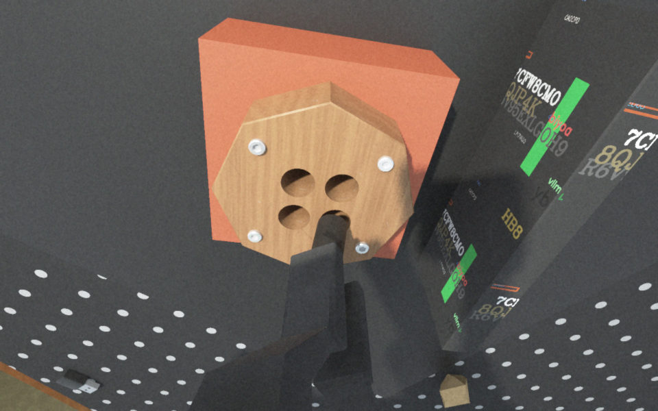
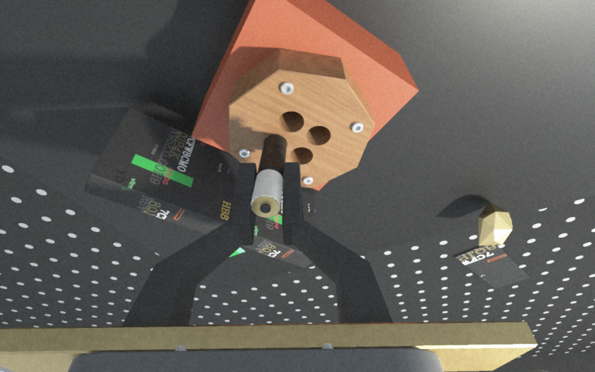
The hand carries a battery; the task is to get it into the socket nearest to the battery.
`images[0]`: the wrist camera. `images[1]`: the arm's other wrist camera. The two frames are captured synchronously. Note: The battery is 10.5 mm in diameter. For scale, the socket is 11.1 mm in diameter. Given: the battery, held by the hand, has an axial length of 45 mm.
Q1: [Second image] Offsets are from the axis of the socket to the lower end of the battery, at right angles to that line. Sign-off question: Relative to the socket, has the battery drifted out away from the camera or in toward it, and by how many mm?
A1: In toward the camera, 0.8 mm
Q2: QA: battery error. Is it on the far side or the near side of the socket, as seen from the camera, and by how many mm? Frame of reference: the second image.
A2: Near side, 0.8 mm
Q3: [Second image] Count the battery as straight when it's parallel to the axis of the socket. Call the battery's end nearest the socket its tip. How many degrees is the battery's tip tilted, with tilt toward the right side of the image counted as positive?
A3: 3°
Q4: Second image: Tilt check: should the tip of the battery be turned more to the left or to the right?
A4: left
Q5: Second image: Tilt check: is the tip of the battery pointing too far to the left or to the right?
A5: right
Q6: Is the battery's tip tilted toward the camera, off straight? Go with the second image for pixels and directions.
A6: No.
